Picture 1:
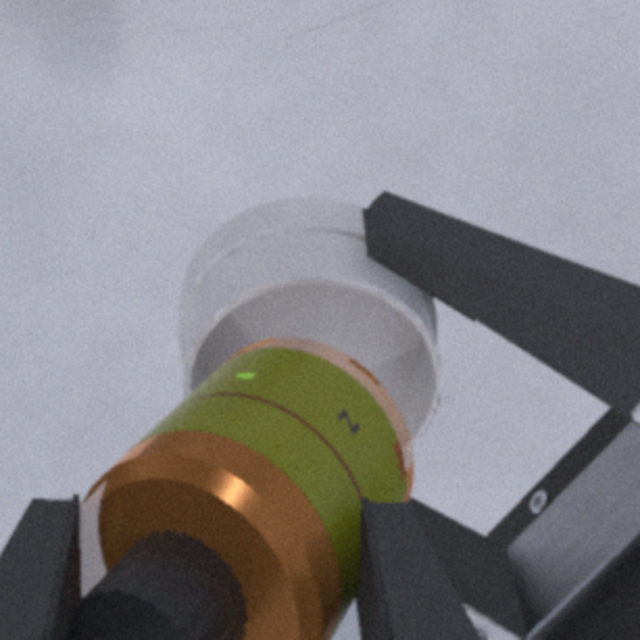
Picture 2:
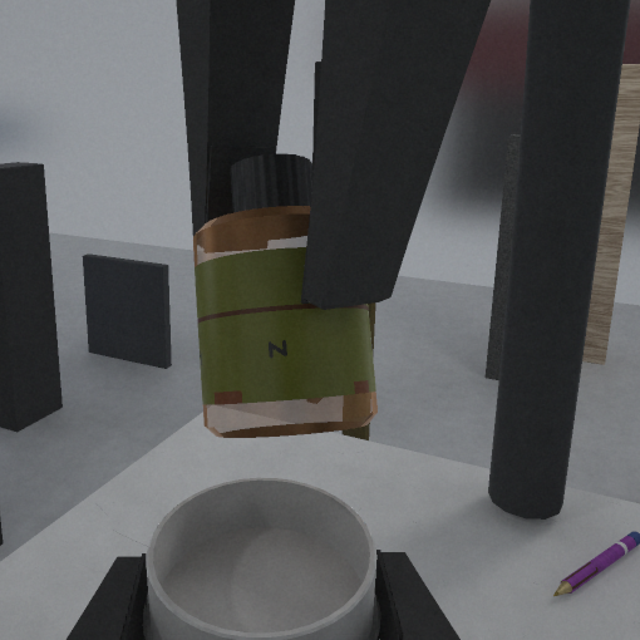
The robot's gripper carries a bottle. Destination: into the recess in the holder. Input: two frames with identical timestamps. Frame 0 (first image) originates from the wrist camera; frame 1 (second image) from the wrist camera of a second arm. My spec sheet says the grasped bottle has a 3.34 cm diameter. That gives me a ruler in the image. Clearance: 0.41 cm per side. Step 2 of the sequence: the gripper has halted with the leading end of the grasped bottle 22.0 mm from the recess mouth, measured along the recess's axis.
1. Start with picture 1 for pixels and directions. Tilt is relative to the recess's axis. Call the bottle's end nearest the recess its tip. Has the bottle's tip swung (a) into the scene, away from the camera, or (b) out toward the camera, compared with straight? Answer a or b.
a
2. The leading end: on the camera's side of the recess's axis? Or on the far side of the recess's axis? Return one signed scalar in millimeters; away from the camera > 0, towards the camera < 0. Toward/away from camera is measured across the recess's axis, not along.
-8.4
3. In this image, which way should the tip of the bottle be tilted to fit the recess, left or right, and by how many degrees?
Left, 24 degrees
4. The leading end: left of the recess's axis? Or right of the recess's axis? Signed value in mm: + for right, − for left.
-1.2
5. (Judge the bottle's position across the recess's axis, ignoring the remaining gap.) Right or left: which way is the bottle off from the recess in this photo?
It's off to the left.
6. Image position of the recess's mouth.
(312, 387)
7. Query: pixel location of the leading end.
(309, 439)
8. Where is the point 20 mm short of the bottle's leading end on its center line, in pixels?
(254, 508)
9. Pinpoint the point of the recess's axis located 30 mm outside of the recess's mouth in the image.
(325, 523)
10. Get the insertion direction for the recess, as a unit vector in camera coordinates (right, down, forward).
[-0.02, -0.37, 0.93]
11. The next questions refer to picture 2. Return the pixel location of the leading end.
(291, 429)
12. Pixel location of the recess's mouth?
(262, 545)
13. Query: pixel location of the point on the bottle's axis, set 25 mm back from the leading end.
(281, 300)
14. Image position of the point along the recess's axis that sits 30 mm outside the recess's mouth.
(261, 409)
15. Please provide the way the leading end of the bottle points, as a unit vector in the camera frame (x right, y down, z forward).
[0.08, 0.99, -0.14]
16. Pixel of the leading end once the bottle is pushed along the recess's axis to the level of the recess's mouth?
(290, 523)
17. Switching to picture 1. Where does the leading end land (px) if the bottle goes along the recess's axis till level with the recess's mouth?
(302, 347)
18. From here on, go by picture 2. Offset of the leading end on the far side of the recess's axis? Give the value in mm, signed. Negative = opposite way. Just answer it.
6.4
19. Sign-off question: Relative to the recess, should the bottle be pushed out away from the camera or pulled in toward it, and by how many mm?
In toward the camera, 6.4 mm
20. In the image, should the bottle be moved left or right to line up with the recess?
Left
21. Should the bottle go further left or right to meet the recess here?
left
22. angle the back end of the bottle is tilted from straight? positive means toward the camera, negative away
-28°
